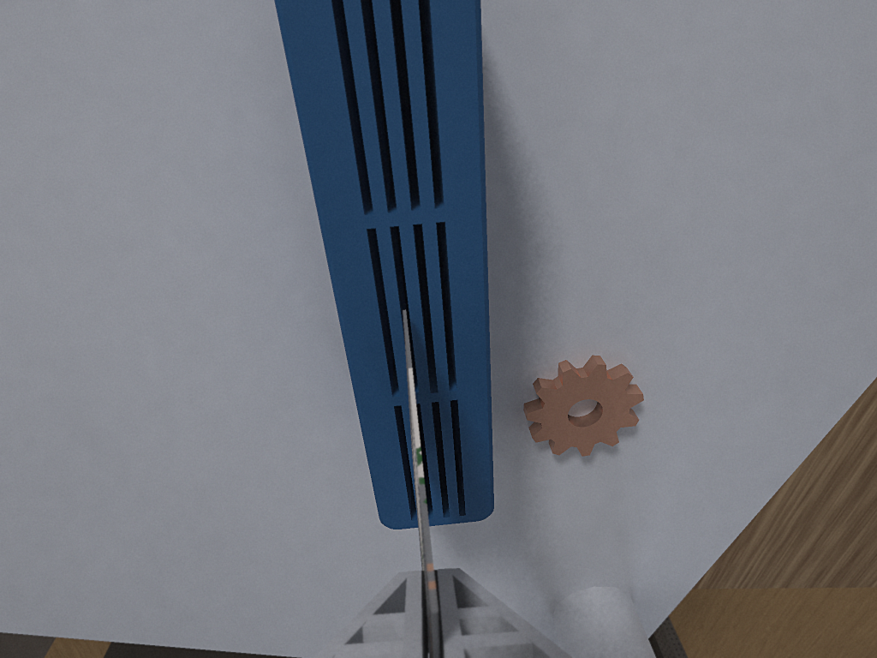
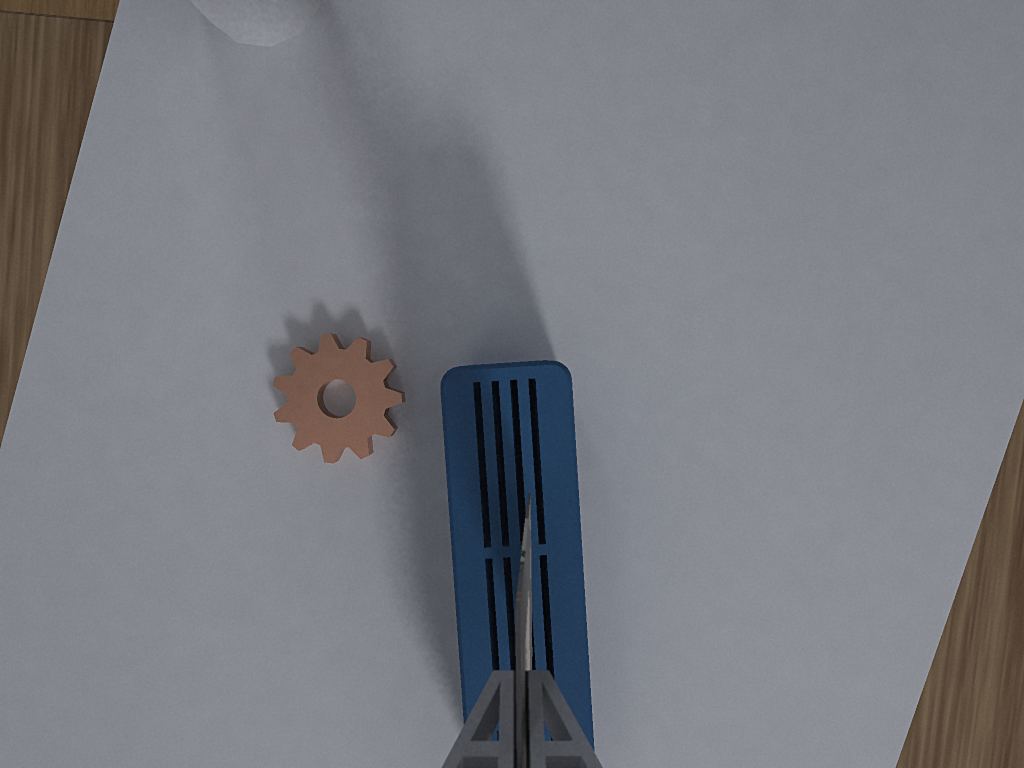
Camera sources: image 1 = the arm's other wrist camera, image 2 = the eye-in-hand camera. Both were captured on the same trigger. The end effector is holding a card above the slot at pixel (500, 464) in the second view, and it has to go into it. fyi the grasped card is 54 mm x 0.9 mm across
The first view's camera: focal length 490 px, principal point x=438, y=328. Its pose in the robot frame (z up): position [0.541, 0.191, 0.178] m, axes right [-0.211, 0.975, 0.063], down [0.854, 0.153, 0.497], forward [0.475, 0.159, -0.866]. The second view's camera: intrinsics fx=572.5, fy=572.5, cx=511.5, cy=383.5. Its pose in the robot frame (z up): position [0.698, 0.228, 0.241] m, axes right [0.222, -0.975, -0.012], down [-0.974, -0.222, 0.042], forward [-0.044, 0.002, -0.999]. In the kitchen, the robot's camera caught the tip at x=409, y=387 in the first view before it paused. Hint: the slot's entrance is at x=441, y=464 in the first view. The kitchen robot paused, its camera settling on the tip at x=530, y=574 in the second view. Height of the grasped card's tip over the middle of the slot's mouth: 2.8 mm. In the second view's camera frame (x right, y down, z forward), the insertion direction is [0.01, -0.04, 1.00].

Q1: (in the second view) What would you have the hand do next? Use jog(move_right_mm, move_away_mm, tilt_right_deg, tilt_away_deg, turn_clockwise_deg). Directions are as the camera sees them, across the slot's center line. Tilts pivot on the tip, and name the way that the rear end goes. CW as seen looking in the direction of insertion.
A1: jog(-10.6, -35.9, 2, 0, -3)
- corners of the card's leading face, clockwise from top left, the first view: x=403, y=314, x=406, y=313, x=414, y=449, x=411, y=449
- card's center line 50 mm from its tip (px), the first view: x=421, y=521
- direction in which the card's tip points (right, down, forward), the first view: [-0.11, -0.49, 0.87]
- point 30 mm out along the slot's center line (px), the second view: x=497, y=483
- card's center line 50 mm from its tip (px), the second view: x=525, y=652
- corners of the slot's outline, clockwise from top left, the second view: x=491, y=381, x=498, y=380, x=509, y=546, x=502, y=546
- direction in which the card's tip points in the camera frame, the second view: [0.05, -0.05, 1.00]
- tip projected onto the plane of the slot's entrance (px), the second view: x=530, y=571
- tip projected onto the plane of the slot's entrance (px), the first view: x=409, y=382

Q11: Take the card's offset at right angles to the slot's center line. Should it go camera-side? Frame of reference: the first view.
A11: No.

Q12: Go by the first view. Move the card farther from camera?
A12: Yes
